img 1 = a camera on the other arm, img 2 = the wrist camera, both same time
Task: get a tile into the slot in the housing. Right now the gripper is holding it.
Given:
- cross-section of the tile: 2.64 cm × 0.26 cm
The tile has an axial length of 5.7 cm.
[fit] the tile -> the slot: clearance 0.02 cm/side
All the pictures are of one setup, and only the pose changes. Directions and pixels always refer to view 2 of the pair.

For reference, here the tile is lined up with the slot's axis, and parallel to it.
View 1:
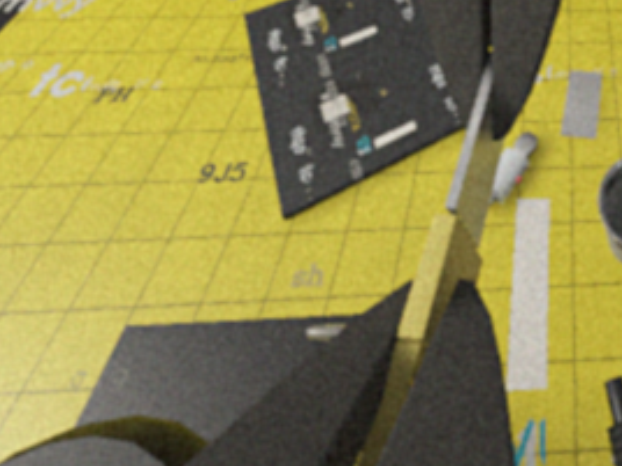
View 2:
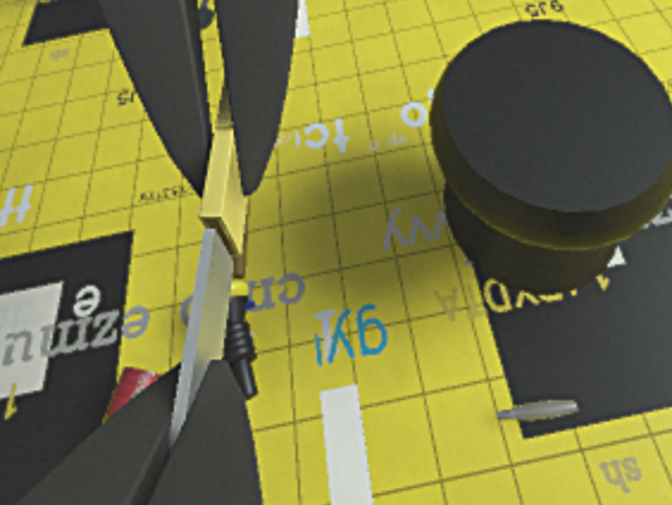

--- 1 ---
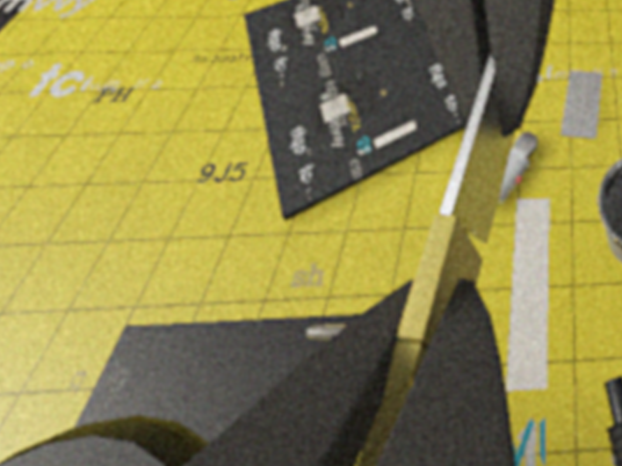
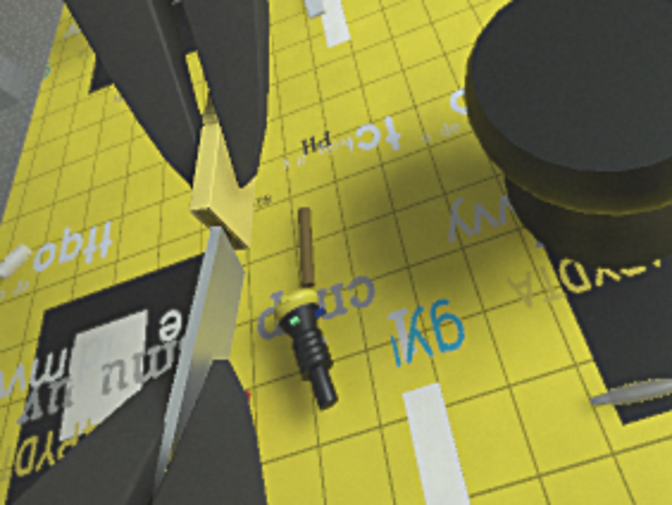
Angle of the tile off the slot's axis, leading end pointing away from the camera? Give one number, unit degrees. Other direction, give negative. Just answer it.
+4.3
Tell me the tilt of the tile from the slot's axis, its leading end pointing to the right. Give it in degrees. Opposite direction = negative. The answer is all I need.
+6.1
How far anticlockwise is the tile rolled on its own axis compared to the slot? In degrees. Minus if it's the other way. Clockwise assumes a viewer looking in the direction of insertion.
-7.1
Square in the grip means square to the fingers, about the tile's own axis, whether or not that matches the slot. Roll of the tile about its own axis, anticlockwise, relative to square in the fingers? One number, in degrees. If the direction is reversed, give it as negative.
+4.5
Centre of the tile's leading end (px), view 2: [229, 249]

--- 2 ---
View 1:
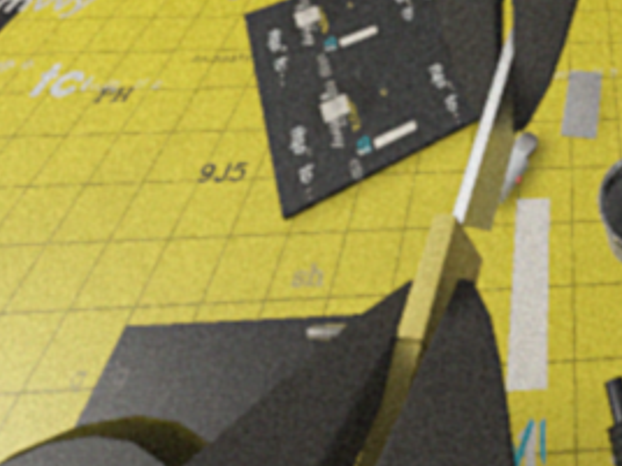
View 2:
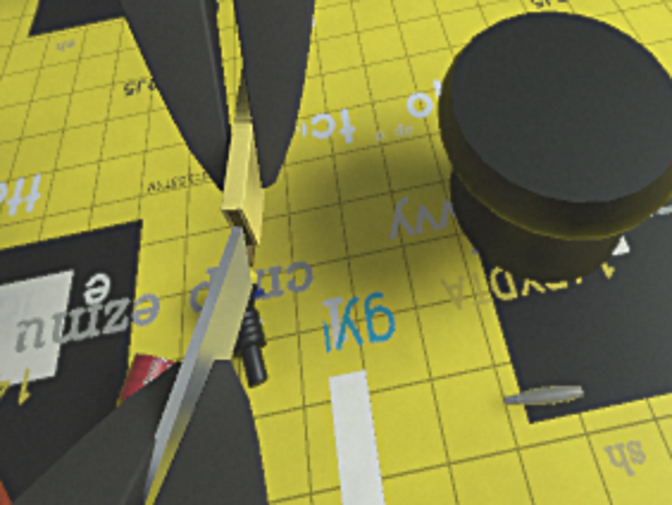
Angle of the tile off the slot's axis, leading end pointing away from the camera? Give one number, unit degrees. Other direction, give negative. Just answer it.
+15.5
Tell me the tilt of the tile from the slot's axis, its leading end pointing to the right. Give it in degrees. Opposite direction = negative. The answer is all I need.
+11.5
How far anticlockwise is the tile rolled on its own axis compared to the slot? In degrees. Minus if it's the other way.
0.0
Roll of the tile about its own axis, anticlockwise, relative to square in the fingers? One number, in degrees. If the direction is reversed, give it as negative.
-1.3
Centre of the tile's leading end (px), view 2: [243, 257]
